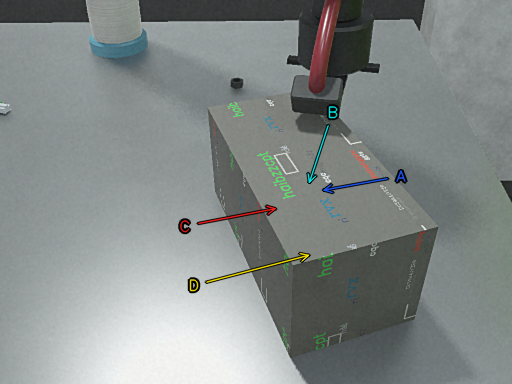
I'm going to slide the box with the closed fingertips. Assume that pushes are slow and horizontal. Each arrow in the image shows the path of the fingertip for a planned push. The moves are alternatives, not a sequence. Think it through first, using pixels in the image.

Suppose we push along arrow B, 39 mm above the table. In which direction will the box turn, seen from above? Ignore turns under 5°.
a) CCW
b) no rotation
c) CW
Center of mass: (302, 205)
Path: (328, 125) to (309, 182)
Looking along the push, its line passes 3 mm right of the center of mass.
The fingertip meets that side 56° from head-on, so it slides along it, and the force ends up right of the center of mass.
That turns it counterclockwise.
Answer: a

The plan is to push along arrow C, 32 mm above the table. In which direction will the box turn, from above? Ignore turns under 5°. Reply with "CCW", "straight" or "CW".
Center of mass: (302, 205)
Path: (198, 223) to (275, 208)
Looking along the push, its line passes 22 mm left of the center of mass.
Pushing on the left turns it clockwise.
Answer: CW
